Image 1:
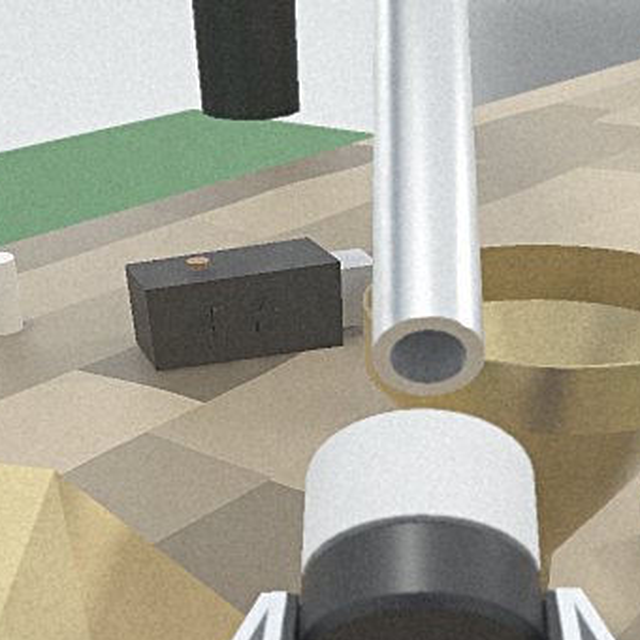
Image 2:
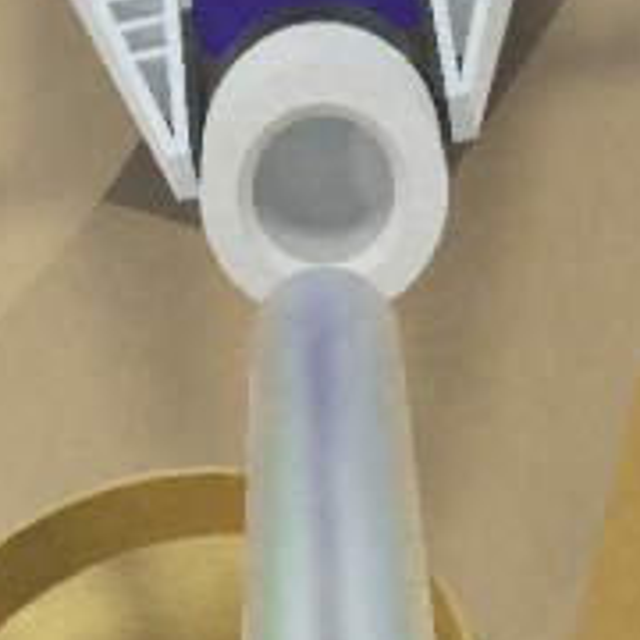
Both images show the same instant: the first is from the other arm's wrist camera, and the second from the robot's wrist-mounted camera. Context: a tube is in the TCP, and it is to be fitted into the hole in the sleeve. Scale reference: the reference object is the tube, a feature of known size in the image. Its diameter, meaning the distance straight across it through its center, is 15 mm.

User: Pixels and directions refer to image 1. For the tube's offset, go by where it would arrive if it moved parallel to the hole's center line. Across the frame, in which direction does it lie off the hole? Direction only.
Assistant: right
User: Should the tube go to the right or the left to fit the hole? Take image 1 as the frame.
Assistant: It should go to the left.
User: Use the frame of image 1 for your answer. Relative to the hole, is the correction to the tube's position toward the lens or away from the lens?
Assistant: Toward the lens
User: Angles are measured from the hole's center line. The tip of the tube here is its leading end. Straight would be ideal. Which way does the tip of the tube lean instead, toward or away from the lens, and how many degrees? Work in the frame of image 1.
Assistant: Away from the lens, 2°
